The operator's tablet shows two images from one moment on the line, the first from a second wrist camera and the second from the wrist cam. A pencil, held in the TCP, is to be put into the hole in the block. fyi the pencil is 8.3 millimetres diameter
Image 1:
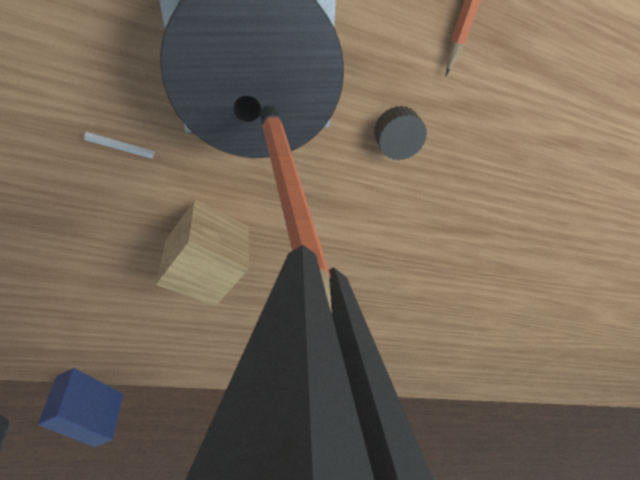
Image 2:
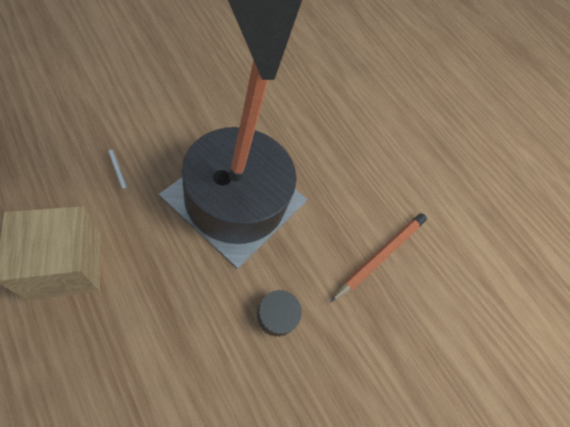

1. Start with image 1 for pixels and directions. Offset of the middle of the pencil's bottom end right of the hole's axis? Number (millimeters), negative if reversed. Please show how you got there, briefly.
Leading end at (269,113), hole at (247,109)
Gap along the axis ≈ 9.9 mm
Pushed straight in, it lands at (268,104)
Its miss has a component of 21.0 px right
Scale that way ≈ 2.28 px/mm
Offset = 21.0 / 2.28 = 9.2 mm
Final answer: 9.2
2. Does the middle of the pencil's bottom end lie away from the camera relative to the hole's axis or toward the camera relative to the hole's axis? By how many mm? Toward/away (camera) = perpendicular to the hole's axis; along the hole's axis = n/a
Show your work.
Image 1: leading end at (269,113), hole at (247,109)
Image 2: leading end at (235,176), hole at (222,177)
Let g be the gap along the axis, d the offset away from image 1's camera, and s the offset to the right in image 1
s ≈ 9.2 mm
In image 1 it looks 1.7 mm out along the axis: 0.38 g + 0.92 d - 0.06 s = 1.7
In image 2 it looks 1.4 mm out along the axis: 0.54 g - 0.65 d - 0.54 s = 1.4
Solving: g = 9.8 mm, d = -1.6 mm
Final answer: toward, 1.6 mm
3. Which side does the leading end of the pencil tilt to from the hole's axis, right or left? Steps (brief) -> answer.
Leading end at (269,113)
50 mm back along its center line: (287,178)
If it were straight, that would be at (277,175)
The difference has a component of 9.7 px right
At about 3.01 px/mm, that's 9.7 / 3.01 = 3.2 mm
Its rear end leans asin(3.2 / 50) = 4° that way, so its leading end points left
Final answer: left
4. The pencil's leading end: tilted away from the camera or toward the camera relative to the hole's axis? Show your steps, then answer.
Leading end at (269,113)
50 mm back along its center line: (287,178)
If it were straight, that would be at (277,175)
The difference has a component of 3.5 px away from the camera
At about 2.59 px/mm, that's 3.5 / 2.59 = 1.4 mm
Its rear end leans asin(1.4 / 50) = 2° that way, so its leading end points toward the camera
Final answer: toward
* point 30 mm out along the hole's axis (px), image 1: (248,140)
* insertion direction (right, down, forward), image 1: [-0.15, -0.64, 0.75]
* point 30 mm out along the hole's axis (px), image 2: (225,150)
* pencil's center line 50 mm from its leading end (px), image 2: (246,129)
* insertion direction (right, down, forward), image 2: [-0.21, 0.45, 0.87]
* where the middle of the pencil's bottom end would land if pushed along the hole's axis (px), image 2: (234,185)
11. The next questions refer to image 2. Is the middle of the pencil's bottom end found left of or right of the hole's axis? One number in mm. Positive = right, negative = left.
8.3
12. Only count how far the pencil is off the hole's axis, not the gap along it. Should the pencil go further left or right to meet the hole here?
left
